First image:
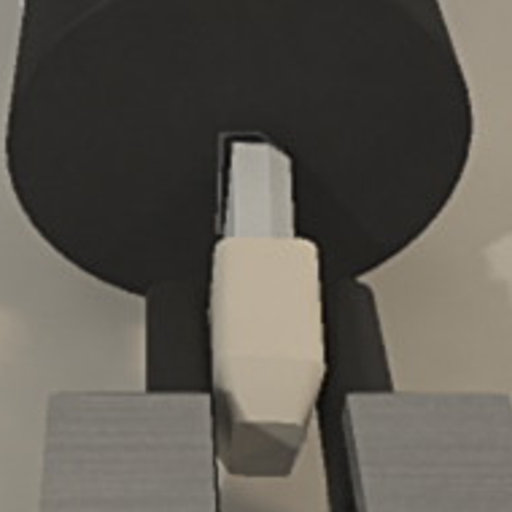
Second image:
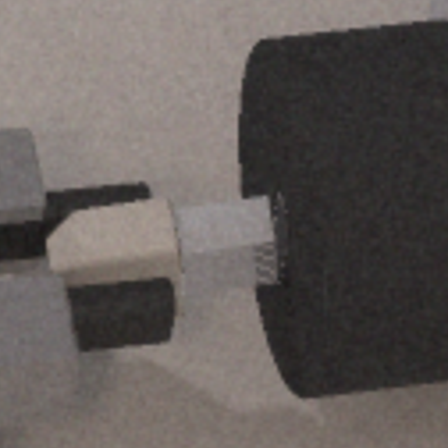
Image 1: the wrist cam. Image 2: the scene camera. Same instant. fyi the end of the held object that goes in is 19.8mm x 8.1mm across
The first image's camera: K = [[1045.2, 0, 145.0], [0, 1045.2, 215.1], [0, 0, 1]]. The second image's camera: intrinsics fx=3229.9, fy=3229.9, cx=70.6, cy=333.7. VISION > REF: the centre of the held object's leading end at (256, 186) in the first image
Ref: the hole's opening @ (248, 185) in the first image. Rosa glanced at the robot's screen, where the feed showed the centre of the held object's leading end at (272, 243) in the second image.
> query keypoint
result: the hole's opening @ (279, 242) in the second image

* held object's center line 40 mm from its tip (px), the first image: (262, 437)
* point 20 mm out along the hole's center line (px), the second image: (174, 254)
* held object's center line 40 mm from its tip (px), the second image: (61, 276)
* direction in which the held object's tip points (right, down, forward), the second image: [0.99, -0.15, 0.01]
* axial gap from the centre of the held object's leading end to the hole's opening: 2 mm
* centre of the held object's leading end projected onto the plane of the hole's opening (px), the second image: (280, 242)
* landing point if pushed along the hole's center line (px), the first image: (256, 179)
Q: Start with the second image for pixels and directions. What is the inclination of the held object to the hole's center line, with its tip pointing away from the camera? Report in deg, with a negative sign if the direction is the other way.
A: -8
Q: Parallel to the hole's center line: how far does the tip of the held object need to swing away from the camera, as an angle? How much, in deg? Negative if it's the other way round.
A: 8
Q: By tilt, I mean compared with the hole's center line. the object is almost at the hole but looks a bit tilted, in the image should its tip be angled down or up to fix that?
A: its tip should be angled down.
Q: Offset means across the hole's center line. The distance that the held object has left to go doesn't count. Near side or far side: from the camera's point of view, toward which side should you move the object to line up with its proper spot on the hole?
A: Far side
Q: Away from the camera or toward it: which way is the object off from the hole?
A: toward
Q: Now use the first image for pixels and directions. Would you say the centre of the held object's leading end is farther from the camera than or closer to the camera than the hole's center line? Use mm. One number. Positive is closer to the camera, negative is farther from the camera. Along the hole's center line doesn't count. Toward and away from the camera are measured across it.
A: 1
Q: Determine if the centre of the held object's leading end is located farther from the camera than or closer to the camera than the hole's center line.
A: closer
